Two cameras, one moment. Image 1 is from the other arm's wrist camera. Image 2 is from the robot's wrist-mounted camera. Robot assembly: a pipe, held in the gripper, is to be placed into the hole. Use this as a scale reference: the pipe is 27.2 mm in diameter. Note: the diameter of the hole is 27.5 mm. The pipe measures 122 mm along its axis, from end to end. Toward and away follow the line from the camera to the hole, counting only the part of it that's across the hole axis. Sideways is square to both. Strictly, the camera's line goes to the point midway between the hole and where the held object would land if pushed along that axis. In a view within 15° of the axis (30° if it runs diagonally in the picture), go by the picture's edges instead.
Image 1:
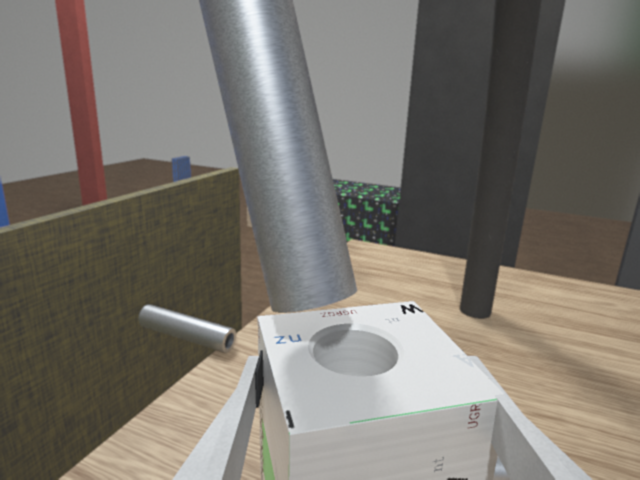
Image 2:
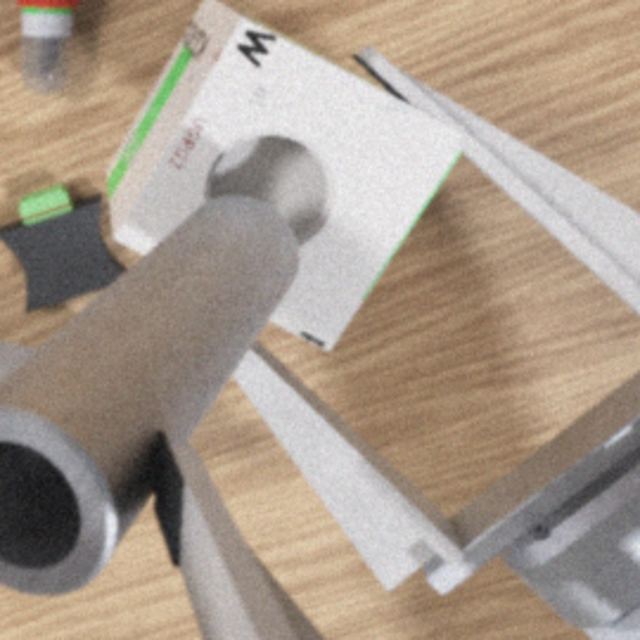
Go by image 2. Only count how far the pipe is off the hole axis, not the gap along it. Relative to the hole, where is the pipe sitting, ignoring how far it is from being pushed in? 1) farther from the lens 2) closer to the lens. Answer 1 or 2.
1
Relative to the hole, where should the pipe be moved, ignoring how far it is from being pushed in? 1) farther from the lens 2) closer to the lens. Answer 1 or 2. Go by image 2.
2
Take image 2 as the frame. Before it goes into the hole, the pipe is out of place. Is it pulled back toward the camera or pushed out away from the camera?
Pushed out
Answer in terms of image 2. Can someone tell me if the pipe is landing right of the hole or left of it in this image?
It's landing left of it.
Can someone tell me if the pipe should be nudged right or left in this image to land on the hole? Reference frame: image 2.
It should be nudged right.
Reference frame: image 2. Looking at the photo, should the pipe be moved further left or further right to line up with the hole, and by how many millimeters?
Further right, 13 mm
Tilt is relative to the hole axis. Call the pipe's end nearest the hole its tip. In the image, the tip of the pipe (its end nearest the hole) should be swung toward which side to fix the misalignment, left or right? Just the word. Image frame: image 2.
left
